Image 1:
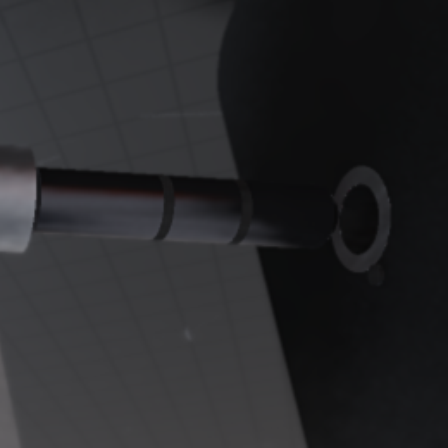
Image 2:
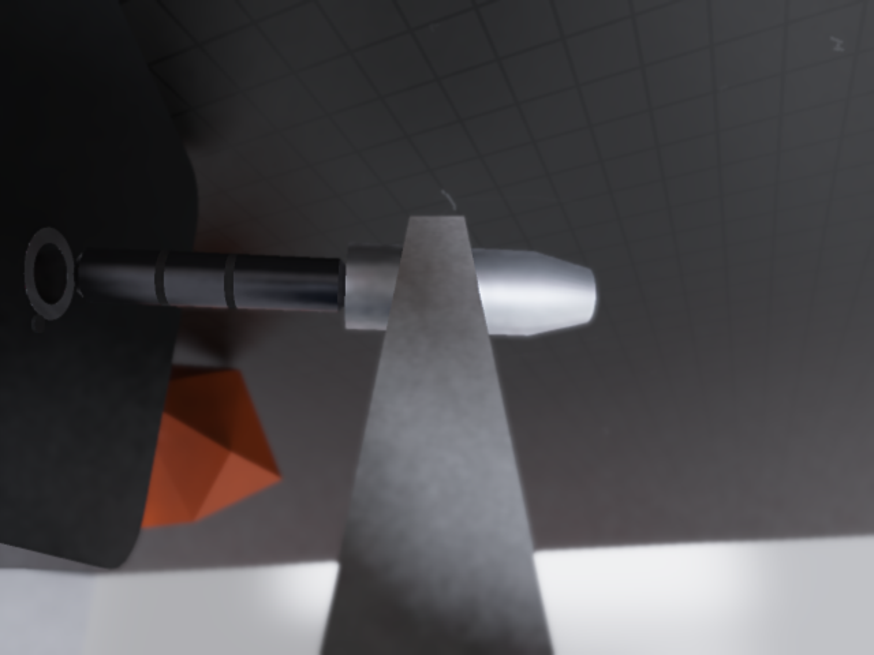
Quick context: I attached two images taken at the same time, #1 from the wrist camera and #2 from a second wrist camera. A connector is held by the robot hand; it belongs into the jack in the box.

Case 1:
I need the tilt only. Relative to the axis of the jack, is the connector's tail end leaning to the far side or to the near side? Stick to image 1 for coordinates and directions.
near side
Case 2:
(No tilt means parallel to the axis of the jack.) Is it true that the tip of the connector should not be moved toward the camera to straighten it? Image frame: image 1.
No
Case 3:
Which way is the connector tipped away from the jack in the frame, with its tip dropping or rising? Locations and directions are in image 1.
dropping
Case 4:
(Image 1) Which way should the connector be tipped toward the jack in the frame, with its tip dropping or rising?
rising
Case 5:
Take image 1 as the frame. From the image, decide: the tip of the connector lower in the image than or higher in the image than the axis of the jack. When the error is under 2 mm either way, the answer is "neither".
neither
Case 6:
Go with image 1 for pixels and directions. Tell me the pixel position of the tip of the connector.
(325, 217)
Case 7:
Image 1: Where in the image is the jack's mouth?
(359, 219)
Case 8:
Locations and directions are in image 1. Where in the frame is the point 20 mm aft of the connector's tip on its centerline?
(126, 205)
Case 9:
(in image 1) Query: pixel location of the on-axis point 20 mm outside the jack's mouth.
(157, 215)
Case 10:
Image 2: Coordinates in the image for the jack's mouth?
(50, 273)
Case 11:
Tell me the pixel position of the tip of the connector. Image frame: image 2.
(82, 274)
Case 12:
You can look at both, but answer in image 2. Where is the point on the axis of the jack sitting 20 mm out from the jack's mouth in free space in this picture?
(228, 276)
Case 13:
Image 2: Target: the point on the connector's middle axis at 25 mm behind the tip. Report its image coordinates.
(304, 283)
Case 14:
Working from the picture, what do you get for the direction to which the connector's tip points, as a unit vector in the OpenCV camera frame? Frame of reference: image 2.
[-1.00, -0.04, -0.09]
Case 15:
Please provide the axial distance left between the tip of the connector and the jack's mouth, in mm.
3.4
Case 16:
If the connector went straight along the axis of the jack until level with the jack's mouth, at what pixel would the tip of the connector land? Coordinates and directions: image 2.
(51, 273)
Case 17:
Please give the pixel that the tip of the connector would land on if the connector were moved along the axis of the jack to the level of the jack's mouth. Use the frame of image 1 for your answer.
(359, 217)
